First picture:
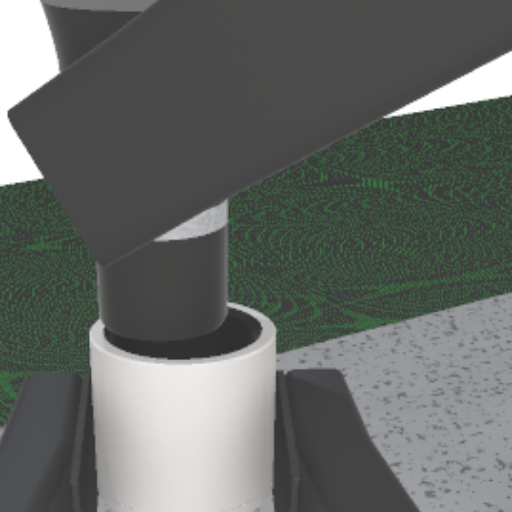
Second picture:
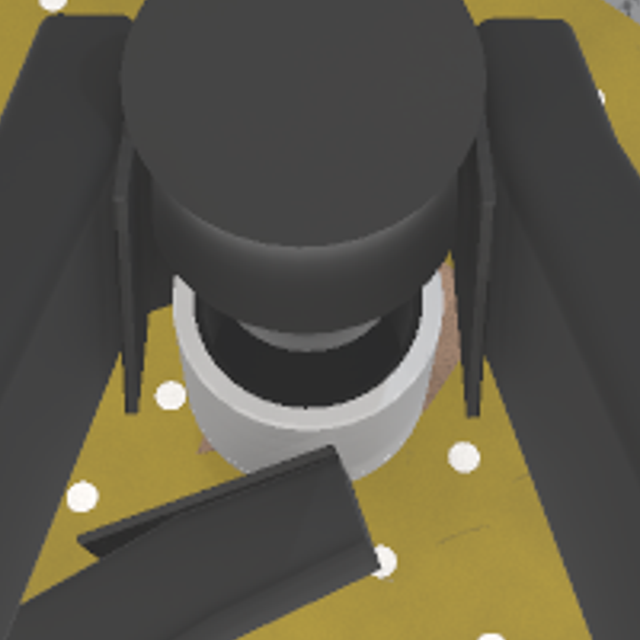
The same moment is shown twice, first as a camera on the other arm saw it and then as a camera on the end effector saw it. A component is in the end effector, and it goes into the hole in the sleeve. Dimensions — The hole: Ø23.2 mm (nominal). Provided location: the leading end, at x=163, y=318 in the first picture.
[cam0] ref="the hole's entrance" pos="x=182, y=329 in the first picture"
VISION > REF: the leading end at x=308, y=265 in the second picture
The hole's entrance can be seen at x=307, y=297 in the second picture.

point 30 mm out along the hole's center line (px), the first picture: x=179, y=137
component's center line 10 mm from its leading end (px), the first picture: x=161, y=257
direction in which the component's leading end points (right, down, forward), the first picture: [0.02, 0.89, 0.46]
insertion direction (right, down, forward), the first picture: [0.01, 0.89, 0.45]
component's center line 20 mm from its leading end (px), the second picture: x=306, y=196
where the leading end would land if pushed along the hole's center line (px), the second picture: x=308, y=269
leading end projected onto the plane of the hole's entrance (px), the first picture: x=163, y=327
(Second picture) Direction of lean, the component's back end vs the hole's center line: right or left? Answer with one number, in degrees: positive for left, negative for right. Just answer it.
1
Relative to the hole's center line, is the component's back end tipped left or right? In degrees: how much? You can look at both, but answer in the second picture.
1 degree left
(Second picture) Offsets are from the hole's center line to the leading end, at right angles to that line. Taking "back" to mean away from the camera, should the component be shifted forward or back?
forward
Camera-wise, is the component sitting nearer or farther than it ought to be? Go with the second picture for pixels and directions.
farther
